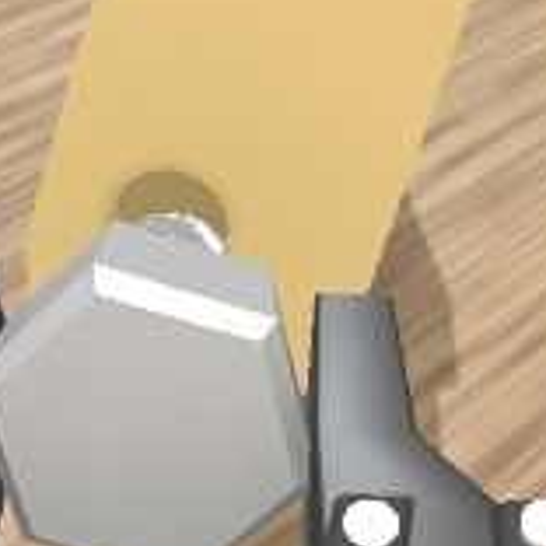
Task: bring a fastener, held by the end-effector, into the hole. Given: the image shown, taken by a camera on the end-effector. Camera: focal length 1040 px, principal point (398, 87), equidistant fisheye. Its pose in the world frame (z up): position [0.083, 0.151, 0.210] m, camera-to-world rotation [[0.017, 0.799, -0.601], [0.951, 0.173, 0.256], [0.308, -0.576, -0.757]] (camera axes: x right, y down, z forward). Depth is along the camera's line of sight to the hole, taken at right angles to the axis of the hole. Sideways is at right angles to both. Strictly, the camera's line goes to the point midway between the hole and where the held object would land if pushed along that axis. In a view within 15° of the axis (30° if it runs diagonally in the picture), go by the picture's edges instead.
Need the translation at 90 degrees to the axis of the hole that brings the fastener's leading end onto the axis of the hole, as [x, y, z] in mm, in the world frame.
[0.1, -3.1, -0.7]
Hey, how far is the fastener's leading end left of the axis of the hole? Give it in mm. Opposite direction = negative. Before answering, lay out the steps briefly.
Tip at (171, 274), hole at (166, 232)
Gap along the axis ≈ 22.1 mm
Pushed straight in, it lands at (185, 232)
Its miss has a component of 17.8 px right
Scale that way ≈ 5.9 px/mm
Offset = 17.8 / 5.9 = 3.0 mm
Answer: -3.0
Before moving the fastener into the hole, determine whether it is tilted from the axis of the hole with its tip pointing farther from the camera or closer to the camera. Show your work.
Tip at (171, 274)
50 mm back along its center line: (147, 410)
If it were straight, that would be at (122, 428)
The difference has a component of 24.6 px closer to the camera
At about 8.36 px/mm, that's 24.6 / 8.36 = 2.9 mm
Its tail end leans asin(2.9 / 50) = 3° that way, so its tip points farther from the camera
Answer: Farther
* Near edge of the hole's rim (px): (186, 175)
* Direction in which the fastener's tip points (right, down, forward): [-0.16, -0.11, 0.98]
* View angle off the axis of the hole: 18 degrees
